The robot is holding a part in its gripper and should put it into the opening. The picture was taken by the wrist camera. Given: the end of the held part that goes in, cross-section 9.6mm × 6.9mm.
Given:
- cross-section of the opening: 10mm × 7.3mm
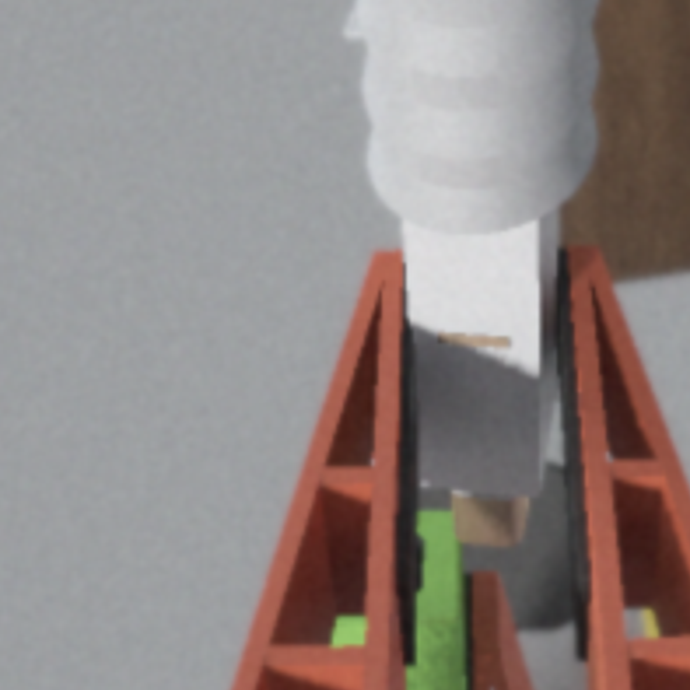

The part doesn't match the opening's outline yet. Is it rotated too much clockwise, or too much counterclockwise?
It's rotated too much clockwise.
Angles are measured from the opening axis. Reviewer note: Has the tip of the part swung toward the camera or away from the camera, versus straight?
The tip has swung 7° away from the camera.
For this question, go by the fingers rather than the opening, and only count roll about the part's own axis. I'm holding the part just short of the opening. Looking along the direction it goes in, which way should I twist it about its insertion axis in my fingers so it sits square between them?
Counterclockwise
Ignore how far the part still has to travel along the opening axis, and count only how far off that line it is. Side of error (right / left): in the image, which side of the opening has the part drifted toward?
Right
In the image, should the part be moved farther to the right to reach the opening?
No
